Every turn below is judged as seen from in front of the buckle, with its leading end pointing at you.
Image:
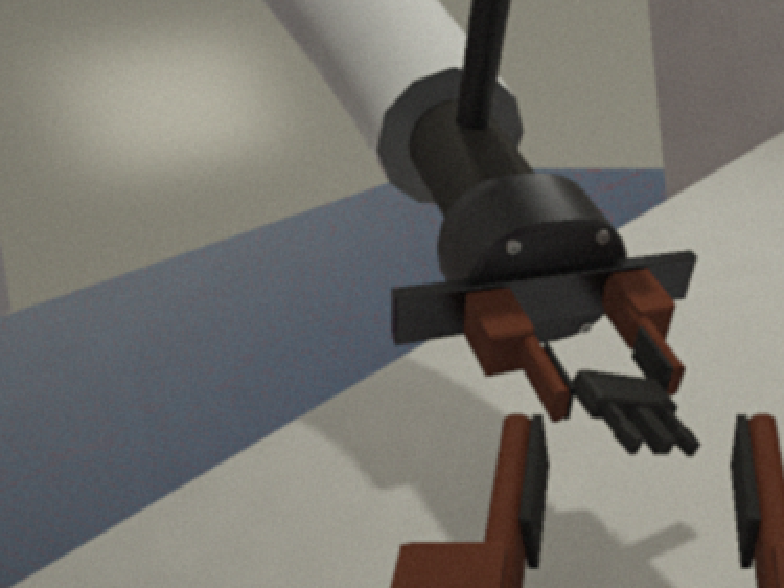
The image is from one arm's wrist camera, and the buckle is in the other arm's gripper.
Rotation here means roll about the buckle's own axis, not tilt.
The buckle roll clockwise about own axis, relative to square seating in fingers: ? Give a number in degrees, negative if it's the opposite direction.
+22

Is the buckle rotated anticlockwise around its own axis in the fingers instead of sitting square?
No

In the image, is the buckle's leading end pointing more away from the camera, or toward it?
Toward
